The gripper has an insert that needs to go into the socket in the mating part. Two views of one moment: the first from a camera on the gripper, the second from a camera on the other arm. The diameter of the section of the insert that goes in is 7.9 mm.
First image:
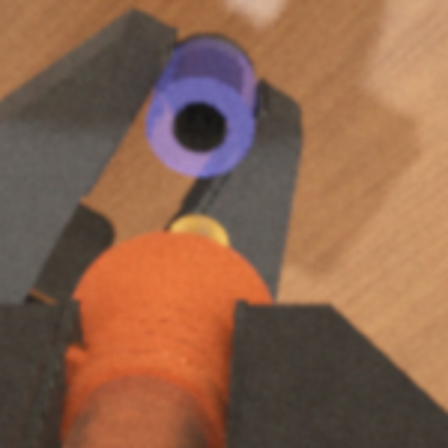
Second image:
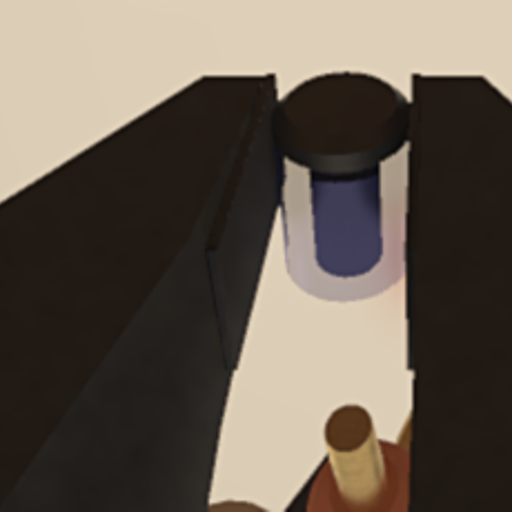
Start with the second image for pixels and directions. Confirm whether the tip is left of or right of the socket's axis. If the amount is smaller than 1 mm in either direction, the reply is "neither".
left
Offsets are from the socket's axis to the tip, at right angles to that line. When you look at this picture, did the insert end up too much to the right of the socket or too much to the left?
left
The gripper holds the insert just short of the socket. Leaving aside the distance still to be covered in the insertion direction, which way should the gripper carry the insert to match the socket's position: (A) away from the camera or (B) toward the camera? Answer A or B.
B
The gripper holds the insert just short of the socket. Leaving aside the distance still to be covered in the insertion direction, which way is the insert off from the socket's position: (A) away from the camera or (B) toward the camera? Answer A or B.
A
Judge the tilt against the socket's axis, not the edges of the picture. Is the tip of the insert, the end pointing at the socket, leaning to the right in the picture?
No
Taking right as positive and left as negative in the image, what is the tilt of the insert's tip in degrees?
-6.5°
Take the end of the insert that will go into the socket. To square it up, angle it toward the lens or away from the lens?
Away from the lens
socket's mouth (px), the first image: (199, 127)
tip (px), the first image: (197, 244)
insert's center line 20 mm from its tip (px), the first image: (177, 314)
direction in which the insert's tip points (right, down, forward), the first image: [0.04, -0.31, 0.95]
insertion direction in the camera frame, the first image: [0.00, -0.44, 0.90]
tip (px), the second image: (348, 427)
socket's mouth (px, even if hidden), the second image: (349, 251)
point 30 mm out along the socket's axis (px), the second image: (357, 403)
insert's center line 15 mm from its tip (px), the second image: (361, 478)
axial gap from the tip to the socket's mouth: 36.8 mm
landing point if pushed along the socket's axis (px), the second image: (336, 246)
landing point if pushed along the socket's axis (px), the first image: (212, 128)
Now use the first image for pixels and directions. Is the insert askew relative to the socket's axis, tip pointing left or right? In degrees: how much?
3.1° right
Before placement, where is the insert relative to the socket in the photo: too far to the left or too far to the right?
It's too far to the right.
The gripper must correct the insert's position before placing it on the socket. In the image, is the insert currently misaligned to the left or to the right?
To the right
